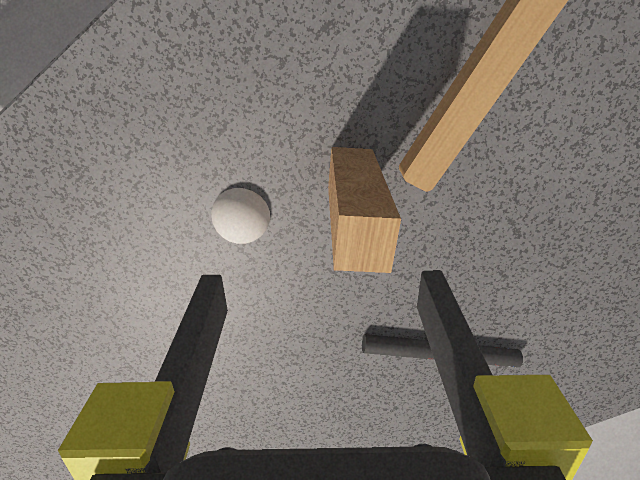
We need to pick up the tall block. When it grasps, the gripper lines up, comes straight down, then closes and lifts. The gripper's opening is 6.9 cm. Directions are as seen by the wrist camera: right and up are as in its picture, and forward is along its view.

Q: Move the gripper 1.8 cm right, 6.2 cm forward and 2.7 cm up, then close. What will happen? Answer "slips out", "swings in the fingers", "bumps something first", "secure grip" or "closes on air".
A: secure grip
